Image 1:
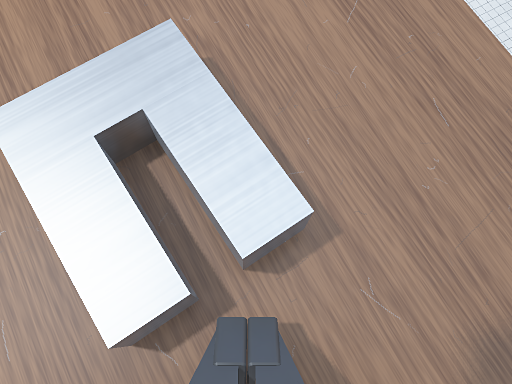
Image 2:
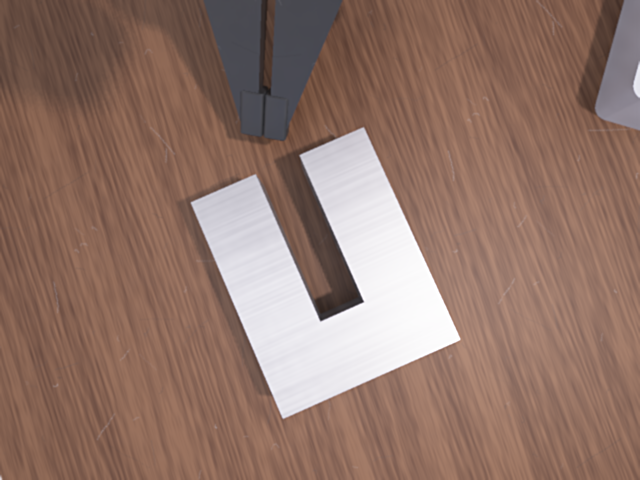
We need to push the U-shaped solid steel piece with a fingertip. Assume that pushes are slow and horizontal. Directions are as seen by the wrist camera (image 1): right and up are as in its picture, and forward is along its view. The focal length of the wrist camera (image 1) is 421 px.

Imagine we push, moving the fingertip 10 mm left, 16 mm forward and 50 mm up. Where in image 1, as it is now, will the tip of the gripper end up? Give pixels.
[221, 174]

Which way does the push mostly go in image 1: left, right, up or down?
up

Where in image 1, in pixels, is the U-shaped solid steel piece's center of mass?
[147, 168]

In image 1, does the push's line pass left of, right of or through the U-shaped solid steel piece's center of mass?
Right of it

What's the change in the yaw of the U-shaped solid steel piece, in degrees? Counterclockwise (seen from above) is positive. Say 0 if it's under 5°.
15

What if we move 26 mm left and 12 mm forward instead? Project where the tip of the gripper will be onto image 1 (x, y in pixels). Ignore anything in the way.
[172, 315]
